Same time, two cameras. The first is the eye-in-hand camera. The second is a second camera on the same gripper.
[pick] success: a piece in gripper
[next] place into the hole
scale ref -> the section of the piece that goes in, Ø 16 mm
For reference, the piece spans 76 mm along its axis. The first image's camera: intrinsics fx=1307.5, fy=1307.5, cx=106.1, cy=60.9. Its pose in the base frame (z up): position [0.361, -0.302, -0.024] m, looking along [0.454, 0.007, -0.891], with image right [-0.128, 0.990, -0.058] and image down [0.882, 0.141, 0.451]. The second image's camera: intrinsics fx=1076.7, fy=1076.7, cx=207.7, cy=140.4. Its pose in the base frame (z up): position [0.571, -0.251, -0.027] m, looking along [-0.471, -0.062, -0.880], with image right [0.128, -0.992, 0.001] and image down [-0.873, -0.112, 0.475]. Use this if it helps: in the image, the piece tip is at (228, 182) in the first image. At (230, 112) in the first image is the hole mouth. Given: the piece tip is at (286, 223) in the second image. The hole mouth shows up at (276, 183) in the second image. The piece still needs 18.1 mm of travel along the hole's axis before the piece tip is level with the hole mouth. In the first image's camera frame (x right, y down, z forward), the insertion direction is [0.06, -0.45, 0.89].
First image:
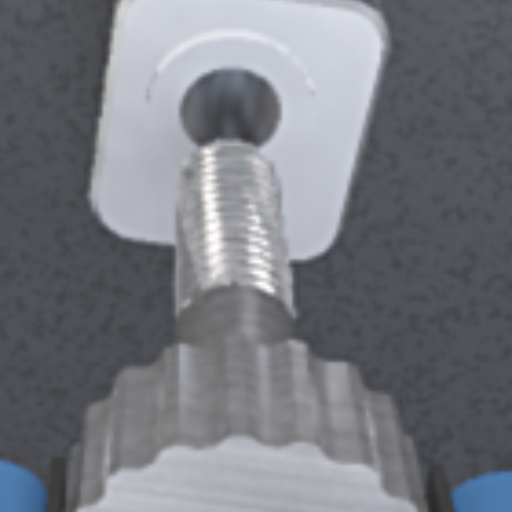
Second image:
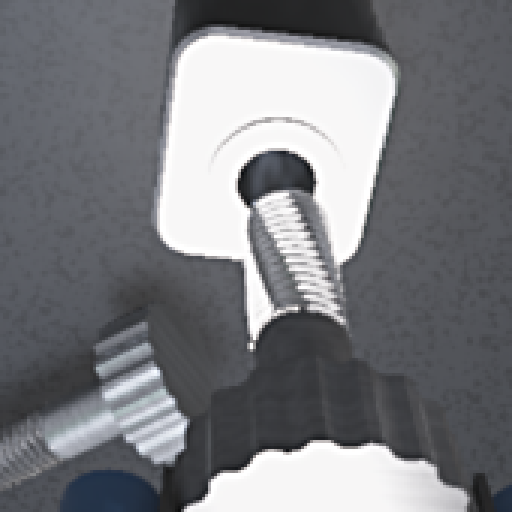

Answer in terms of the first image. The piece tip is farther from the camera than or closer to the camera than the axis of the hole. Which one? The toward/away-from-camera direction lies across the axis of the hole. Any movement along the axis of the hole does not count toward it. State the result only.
Farther
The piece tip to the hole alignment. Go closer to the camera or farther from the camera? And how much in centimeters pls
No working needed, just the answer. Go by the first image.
0.22 cm closer
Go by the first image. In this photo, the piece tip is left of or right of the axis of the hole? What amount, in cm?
0.10 cm left
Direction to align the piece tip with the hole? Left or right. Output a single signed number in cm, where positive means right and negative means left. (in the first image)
+0.10
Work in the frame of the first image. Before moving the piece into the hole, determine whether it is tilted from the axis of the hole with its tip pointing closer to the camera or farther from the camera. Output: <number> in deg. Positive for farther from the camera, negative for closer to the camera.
0.0
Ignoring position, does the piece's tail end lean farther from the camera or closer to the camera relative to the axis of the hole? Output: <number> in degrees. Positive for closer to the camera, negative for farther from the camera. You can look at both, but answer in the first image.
0.0
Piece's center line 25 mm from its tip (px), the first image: (232, 280)
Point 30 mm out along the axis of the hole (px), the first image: (236, 213)
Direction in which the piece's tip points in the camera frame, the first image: [0.06, -0.45, 0.89]
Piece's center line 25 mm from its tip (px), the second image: (296, 305)
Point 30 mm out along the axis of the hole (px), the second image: (286, 270)
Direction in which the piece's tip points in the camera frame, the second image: [0.00, -0.47, 0.88]
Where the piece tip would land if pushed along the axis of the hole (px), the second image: (280, 174)
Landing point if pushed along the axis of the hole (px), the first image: (225, 124)
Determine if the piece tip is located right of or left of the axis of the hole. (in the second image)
Right
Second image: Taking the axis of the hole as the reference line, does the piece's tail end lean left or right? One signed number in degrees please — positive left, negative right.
0.0
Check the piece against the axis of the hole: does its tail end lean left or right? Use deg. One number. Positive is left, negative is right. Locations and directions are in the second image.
0.0
